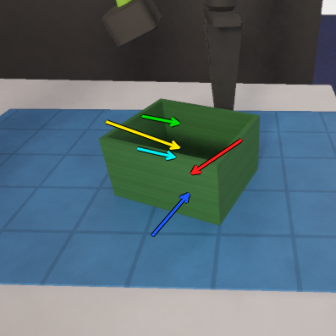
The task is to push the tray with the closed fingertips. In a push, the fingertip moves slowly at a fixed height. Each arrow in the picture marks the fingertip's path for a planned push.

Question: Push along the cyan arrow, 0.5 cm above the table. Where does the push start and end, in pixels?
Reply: From [138, 148] to [174, 156]

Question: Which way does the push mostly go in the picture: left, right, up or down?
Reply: right

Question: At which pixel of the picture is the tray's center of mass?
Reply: [187, 160]

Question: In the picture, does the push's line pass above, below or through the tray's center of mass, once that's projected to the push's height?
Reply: Above it

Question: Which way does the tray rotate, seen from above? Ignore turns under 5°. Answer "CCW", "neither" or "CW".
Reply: CW
